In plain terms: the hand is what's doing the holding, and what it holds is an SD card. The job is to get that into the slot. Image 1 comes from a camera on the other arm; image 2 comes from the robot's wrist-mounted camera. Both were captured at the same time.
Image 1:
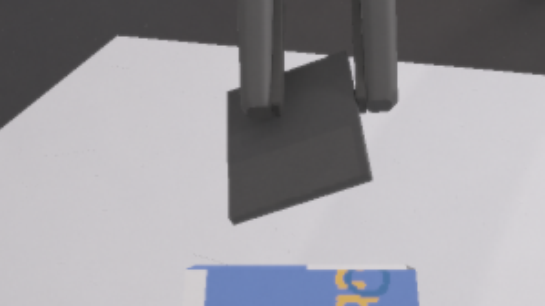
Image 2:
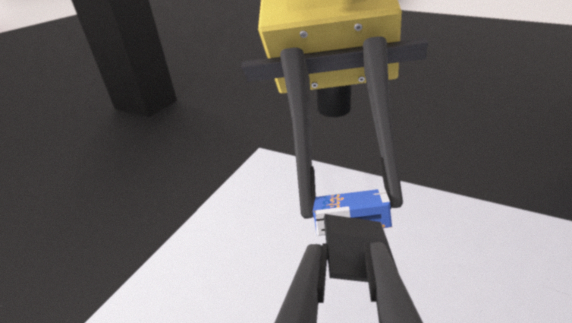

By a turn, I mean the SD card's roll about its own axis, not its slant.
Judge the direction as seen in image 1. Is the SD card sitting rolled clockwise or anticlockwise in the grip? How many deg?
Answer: 16° anticlockwise
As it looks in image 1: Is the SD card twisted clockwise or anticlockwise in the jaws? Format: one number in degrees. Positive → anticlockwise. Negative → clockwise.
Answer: 16
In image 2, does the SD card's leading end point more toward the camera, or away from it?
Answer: away
